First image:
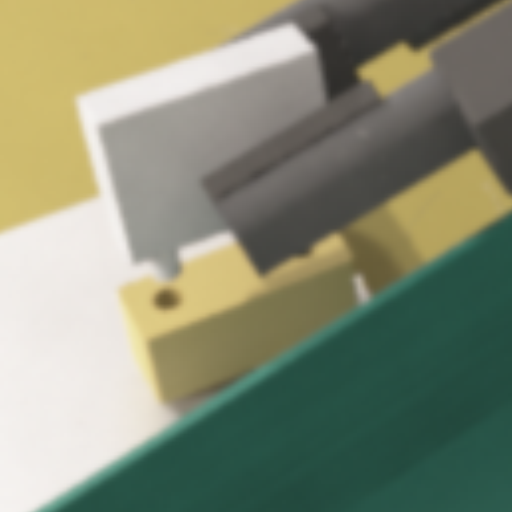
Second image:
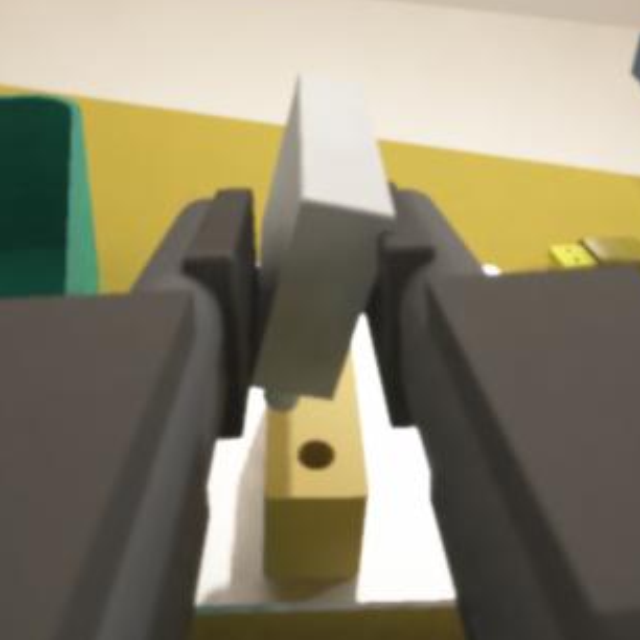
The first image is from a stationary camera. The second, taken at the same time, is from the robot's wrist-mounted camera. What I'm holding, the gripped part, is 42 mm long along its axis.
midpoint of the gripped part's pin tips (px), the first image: (236, 250)
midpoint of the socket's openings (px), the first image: (234, 273)
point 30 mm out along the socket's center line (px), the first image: (213, 168)
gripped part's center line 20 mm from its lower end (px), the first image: (218, 168)
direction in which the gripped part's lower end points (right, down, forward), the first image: [0.14, 0.78, 0.61]
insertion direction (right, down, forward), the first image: [0.08, 0.66, 0.75]
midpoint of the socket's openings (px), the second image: (313, 391)
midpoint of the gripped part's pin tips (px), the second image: (280, 338)
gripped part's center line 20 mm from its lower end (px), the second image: (306, 248)
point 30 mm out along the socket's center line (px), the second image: (320, 258)
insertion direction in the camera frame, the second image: [-0.06, 0.89, 0.45]
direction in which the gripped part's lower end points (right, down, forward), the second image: [-0.26, 0.86, 0.45]
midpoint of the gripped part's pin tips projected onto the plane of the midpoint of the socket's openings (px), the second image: (279, 391)
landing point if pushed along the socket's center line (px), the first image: (245, 293)
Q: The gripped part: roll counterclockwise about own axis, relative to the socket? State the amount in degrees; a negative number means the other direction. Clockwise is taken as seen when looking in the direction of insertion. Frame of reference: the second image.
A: 0.0
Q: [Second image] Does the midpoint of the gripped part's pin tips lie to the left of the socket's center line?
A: yes
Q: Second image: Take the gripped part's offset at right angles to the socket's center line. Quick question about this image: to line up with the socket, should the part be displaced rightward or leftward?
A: It should be displaced rightward.
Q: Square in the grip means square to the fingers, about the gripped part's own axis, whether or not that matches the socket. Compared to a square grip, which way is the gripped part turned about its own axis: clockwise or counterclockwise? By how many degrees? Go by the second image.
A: clockwise, 0.2°
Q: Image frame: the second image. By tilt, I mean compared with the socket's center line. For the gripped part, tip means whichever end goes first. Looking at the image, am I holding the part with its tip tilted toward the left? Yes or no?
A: Yes
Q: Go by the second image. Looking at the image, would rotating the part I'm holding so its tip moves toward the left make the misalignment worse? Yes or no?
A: Yes
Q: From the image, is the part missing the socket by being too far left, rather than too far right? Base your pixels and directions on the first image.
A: No
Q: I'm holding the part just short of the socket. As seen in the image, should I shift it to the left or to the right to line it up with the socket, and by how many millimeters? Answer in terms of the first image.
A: To the left, 1.4 mm
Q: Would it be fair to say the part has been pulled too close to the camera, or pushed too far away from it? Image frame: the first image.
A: pulled
